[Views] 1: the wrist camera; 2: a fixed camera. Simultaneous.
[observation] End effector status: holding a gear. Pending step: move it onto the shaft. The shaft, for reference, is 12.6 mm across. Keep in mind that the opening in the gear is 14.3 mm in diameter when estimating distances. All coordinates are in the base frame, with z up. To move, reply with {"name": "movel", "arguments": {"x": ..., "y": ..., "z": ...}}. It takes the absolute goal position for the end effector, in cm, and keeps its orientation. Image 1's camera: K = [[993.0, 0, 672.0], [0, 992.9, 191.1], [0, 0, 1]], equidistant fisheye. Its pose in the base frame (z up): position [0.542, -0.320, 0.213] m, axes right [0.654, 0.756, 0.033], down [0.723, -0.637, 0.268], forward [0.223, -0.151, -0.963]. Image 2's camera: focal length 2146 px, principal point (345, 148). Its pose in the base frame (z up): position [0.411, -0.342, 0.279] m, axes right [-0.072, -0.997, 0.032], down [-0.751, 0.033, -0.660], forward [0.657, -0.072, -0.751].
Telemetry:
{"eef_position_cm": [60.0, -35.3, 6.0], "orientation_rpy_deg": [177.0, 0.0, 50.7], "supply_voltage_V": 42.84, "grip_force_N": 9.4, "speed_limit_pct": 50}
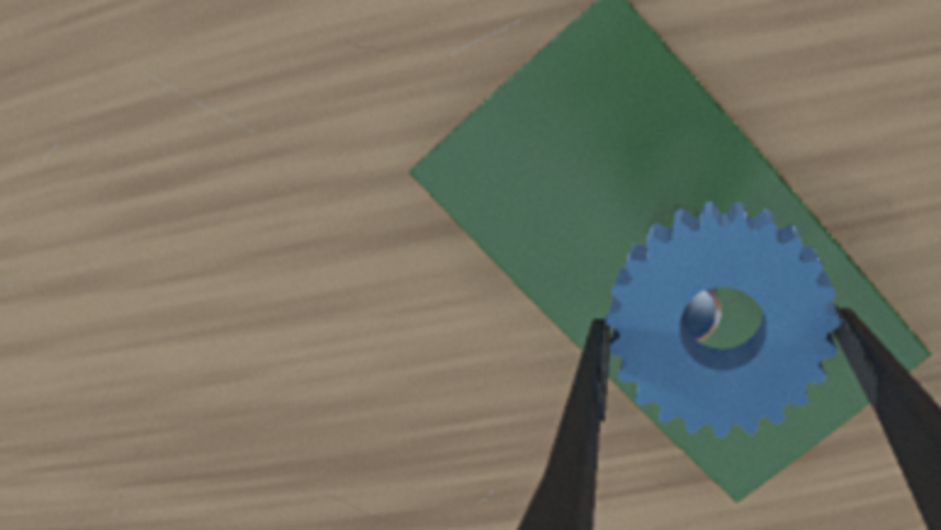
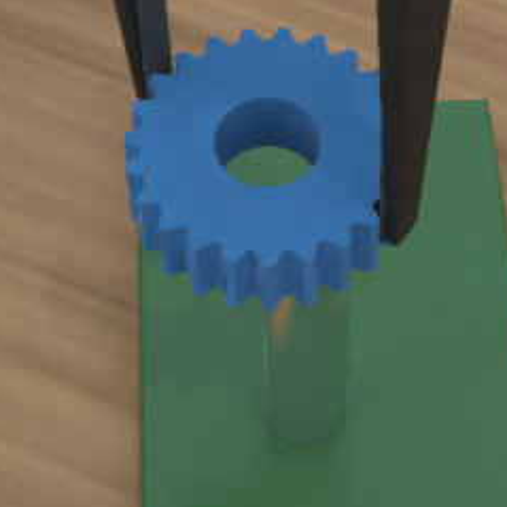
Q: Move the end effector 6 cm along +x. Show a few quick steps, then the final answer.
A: Now at [60.0, -35.3, 6.0]
Move by [6.0, 0.0, 0.0]
x: 60.0 + 6.0 = 66.0
y: -35.3 + 0.0 = -35.3
z: 6.0 + 0.0 = 6.0
Final answer: {"name": "movel", "arguments": {"x": 66.0, "y": -35.3, "z": 6.0}}

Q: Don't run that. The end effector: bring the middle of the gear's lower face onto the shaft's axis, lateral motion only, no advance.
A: {"name": "movel", "arguments": {"x": 59.7, "y": -35.9, "z": 6.0}}
